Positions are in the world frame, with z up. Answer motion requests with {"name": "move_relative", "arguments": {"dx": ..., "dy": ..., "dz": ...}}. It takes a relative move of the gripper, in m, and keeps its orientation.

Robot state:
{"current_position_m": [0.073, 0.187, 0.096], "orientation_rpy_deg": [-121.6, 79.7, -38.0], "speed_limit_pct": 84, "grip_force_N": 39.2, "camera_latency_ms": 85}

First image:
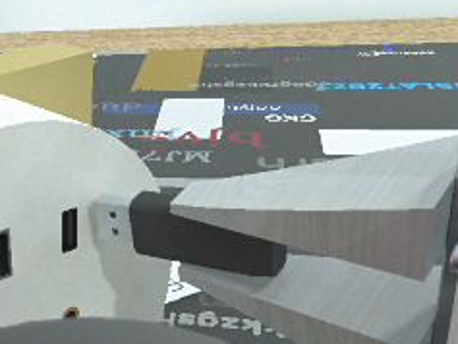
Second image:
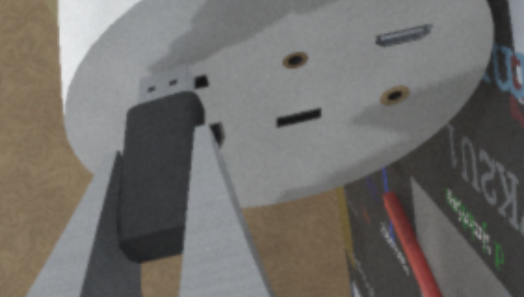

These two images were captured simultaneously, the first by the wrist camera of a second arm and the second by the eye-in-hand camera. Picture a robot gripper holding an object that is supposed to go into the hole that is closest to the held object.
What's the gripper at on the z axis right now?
0.096 m
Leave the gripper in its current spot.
{"name": "move_relative", "arguments": {"dx": 0.000, "dy": 0.000, "dz": 0.000}}
